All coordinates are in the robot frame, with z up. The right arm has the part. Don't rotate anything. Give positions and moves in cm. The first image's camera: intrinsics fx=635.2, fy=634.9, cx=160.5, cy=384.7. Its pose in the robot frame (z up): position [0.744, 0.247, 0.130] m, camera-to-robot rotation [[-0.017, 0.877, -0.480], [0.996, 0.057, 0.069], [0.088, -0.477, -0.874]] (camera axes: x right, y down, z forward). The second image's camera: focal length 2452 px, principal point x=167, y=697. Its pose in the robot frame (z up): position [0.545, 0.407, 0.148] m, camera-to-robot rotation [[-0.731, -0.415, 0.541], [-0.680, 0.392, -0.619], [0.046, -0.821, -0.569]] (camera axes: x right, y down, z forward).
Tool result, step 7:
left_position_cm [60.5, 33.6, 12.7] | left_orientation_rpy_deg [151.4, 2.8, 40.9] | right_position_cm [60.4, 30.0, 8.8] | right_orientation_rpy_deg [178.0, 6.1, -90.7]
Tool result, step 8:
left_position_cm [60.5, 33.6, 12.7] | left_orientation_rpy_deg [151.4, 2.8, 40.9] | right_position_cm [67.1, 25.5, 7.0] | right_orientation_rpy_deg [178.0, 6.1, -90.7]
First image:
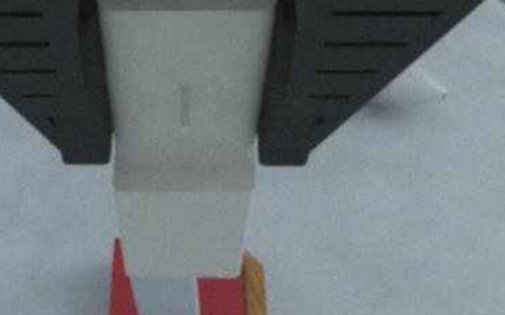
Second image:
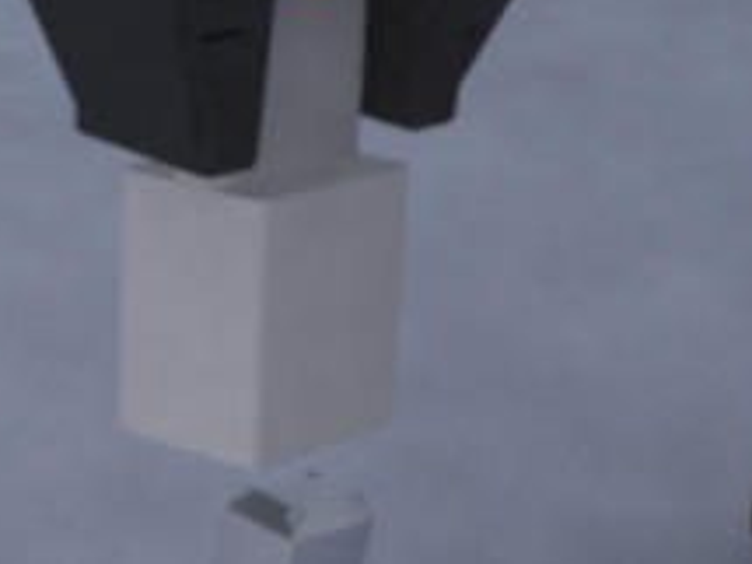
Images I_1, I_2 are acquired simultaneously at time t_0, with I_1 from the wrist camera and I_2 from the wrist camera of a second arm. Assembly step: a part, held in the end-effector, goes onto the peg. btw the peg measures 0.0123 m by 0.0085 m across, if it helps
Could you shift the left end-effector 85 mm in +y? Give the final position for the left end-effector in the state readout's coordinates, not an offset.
[60.5, 42.1, 12.7]
